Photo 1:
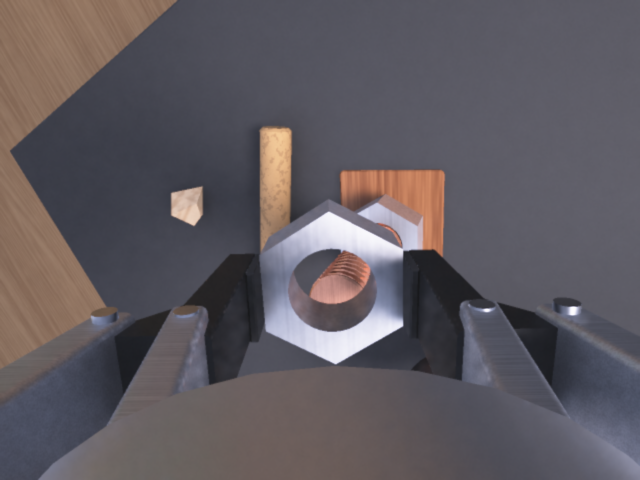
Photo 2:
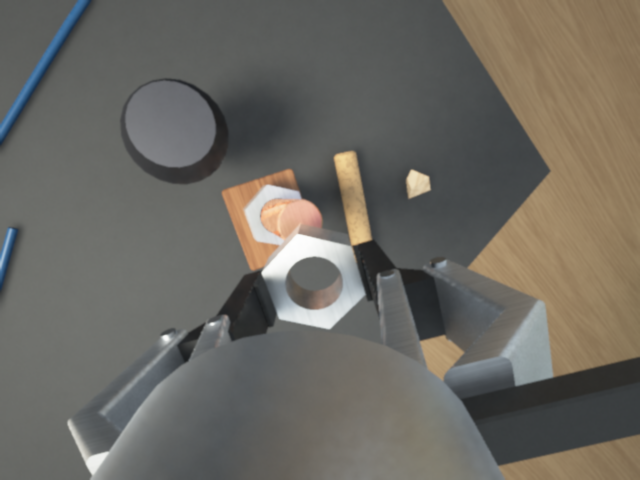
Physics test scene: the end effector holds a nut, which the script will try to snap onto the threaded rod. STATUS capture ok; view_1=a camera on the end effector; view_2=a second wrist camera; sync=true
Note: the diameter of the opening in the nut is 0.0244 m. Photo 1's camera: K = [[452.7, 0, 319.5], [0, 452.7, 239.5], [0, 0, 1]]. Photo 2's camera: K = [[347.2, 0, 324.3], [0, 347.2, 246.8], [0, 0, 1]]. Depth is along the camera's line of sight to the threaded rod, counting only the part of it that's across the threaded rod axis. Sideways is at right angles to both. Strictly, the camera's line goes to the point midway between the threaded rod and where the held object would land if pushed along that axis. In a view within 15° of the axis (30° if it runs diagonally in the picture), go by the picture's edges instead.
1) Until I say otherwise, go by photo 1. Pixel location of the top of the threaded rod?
x=338, y=305
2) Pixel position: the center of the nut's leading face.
x=331, y=267
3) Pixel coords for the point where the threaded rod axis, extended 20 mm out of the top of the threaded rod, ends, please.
x=320, y=332
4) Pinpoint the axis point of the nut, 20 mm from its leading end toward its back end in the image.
x=332, y=290
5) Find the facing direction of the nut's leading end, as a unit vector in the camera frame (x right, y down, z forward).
[0.02, -0.25, 0.97]
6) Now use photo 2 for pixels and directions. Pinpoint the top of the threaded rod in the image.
x=300, y=223
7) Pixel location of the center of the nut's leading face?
x=314, y=267
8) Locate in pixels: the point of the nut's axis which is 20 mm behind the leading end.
x=314, y=283
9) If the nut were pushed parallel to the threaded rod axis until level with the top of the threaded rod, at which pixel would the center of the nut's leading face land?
x=307, y=262
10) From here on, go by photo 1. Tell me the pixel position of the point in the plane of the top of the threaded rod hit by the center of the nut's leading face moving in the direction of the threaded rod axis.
x=344, y=253
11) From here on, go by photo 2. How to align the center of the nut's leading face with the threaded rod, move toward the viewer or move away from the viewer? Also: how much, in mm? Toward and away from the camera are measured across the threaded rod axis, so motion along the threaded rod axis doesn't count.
toward, 12.6 mm
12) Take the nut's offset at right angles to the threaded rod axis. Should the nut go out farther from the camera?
No
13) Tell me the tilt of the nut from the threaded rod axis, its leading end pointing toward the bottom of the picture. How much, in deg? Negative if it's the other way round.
-15.3
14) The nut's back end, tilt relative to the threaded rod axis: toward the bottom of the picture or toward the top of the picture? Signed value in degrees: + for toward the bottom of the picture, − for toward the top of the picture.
15.3
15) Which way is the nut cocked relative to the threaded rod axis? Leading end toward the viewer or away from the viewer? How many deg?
away, 10.6°
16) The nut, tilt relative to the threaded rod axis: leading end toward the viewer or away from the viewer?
away
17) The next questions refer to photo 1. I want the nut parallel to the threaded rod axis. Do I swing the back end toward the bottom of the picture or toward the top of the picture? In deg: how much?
down, 3.9°
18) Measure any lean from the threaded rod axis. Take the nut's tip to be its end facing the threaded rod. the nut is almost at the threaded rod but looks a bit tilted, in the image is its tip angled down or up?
its tip is angled down.
